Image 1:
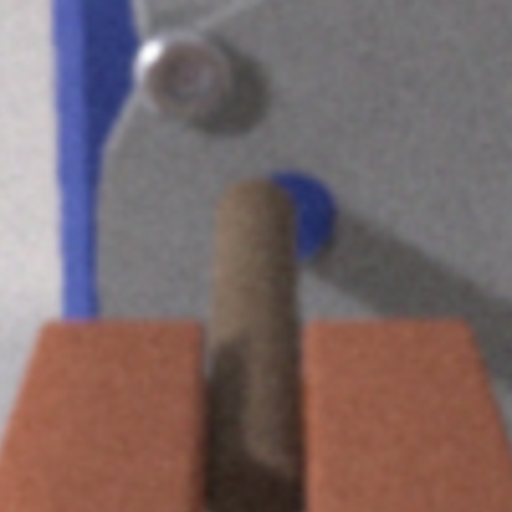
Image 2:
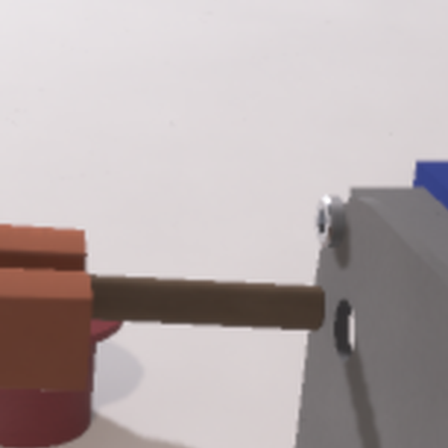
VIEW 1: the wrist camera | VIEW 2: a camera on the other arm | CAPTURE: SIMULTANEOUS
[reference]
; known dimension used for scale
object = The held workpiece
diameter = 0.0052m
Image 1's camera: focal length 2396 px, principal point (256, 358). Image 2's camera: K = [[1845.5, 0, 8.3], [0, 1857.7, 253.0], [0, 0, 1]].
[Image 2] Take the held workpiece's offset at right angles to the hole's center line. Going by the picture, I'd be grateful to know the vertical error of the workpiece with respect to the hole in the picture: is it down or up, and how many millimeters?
Up, 2 mm

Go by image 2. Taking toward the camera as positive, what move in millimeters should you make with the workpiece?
2 mm

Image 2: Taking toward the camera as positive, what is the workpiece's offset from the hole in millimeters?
-2 mm

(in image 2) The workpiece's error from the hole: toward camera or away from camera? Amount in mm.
Away from camera, 2 mm.

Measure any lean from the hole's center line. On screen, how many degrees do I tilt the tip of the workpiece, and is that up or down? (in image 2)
3°, up

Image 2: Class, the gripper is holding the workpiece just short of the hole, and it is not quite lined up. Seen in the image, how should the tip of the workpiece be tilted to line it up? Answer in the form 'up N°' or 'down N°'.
up 3°

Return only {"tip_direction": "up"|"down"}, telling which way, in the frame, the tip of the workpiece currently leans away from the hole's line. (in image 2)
{"tip_direction": "down"}

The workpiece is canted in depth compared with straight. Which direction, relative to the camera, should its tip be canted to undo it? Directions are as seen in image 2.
Away from the camera

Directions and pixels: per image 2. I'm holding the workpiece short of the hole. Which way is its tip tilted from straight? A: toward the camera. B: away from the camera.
A
